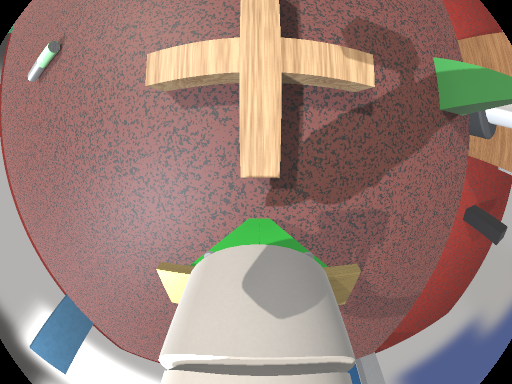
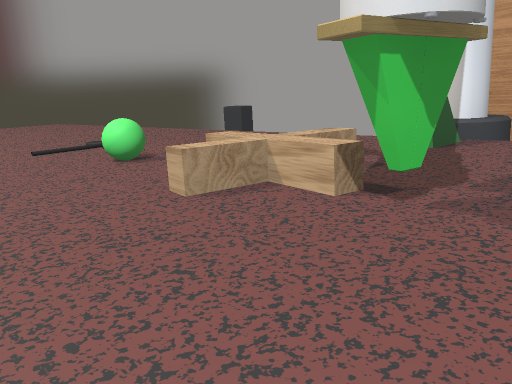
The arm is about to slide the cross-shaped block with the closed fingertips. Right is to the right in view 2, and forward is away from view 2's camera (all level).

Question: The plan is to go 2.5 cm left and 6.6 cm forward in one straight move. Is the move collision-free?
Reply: No.
